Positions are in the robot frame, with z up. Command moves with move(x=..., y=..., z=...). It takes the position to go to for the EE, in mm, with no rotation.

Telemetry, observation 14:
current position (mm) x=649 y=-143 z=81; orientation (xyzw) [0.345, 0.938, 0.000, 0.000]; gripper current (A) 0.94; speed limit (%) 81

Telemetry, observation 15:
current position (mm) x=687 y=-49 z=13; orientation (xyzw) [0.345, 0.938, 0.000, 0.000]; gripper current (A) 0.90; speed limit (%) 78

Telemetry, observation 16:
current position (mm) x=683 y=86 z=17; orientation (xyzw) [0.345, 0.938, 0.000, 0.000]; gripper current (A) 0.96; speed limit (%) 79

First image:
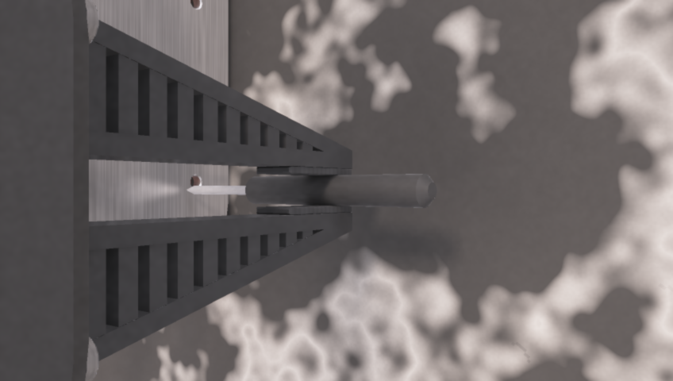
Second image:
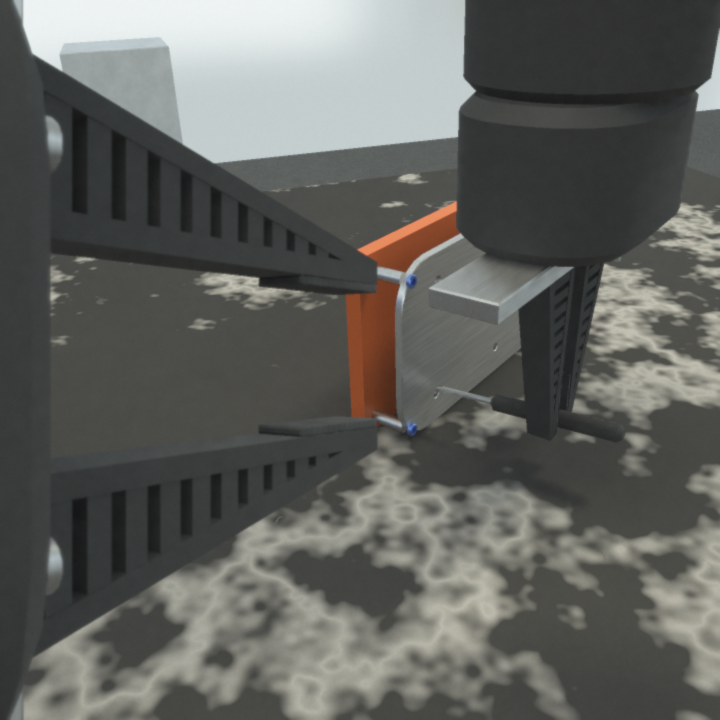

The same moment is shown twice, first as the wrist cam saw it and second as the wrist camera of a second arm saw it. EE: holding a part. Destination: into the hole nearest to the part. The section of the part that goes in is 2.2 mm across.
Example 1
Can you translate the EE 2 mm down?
move(x=683, y=86, z=15)

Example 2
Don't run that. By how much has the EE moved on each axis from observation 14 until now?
x=34 y=229 z=-64

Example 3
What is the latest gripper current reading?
0.96 A
